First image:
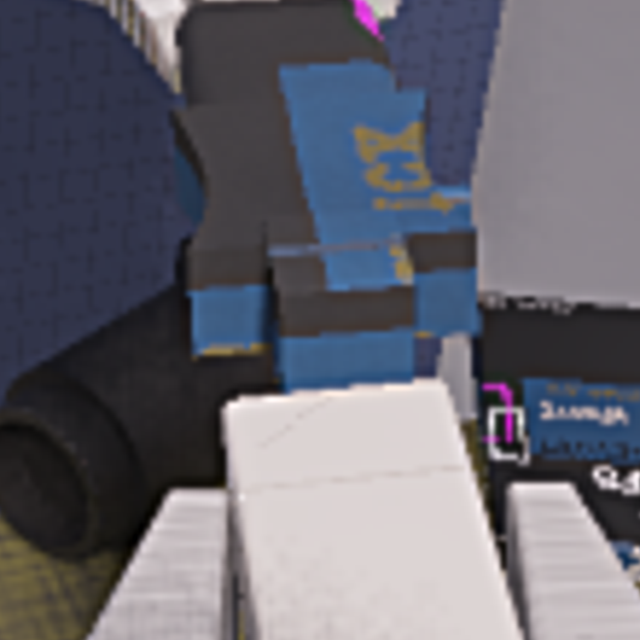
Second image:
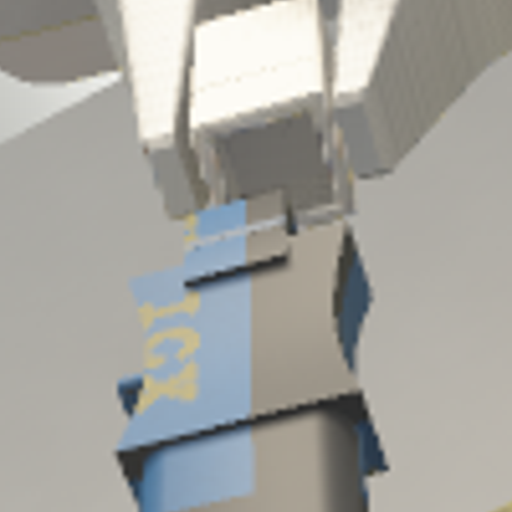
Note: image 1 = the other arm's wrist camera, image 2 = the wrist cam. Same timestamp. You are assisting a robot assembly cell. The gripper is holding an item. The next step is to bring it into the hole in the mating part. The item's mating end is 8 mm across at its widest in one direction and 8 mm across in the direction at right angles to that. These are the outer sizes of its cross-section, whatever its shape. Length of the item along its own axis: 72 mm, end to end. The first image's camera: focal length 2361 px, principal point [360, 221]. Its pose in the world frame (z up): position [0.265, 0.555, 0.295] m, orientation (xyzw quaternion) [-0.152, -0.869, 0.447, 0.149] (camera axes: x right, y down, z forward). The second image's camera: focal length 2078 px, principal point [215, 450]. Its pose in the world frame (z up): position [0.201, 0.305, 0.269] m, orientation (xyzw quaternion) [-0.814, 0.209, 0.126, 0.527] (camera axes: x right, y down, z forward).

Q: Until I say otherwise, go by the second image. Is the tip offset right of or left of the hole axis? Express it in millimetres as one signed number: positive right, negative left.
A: -2
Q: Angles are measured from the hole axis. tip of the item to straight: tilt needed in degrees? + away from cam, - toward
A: +5°
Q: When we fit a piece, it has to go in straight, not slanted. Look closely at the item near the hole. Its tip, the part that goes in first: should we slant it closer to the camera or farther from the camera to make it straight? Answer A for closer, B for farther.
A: B
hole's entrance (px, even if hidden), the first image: [338, 476]
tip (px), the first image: [348, 347]
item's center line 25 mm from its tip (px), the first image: [306, 168]
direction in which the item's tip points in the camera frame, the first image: [0.11, 0.43, -0.89]
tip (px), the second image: [250, 241]
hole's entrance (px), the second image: [274, 173]
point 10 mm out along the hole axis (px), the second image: [276, 226]
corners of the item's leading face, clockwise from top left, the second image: [186, 213], [283, 186], [312, 269], [217, 294]
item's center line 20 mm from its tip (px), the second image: [251, 388]
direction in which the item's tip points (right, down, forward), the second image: [0.01, -0.60, 0.80]
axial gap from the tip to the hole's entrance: 12 mm
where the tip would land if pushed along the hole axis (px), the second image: [250, 178]
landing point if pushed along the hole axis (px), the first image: [377, 470]
